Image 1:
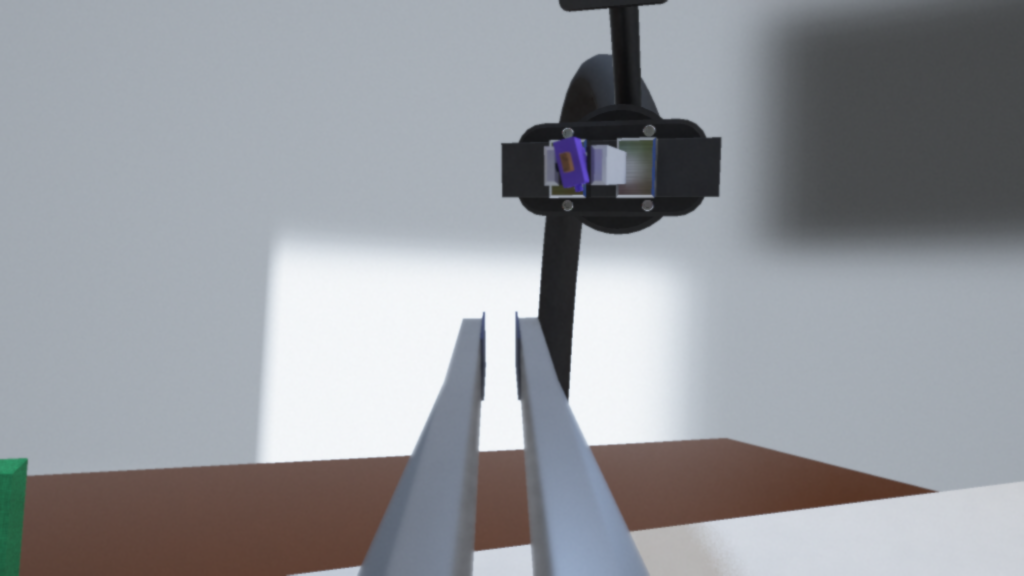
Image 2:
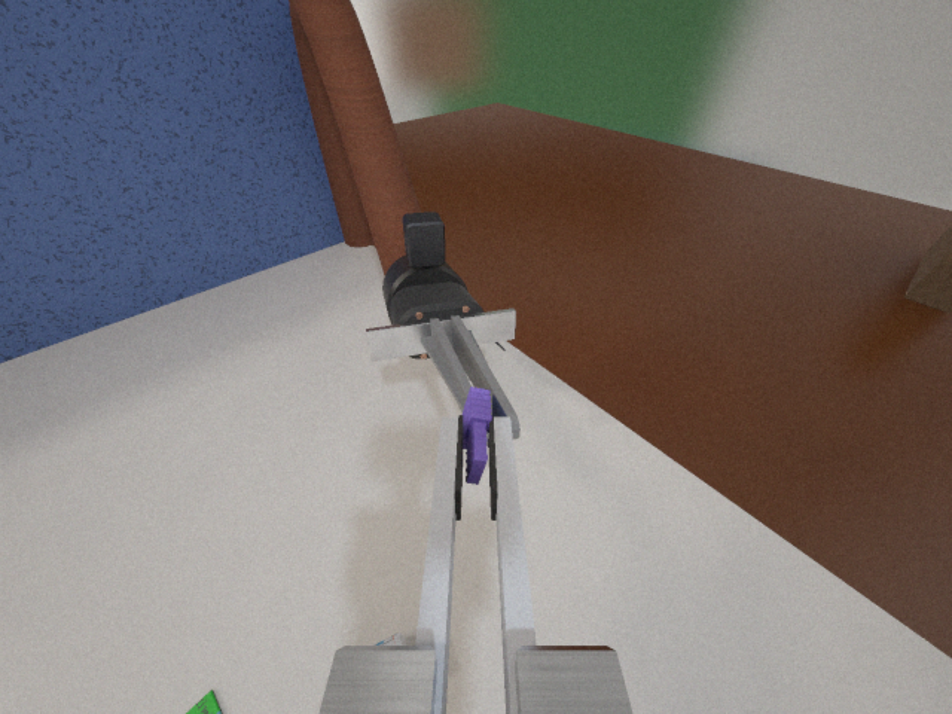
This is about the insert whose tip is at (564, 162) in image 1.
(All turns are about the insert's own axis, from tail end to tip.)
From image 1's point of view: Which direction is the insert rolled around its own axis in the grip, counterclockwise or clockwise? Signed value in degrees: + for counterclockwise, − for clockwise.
14.2
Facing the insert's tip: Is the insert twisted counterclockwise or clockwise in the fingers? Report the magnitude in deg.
counterclockwise, 14.2 deg
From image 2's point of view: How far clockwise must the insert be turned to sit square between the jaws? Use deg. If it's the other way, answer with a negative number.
-14.2
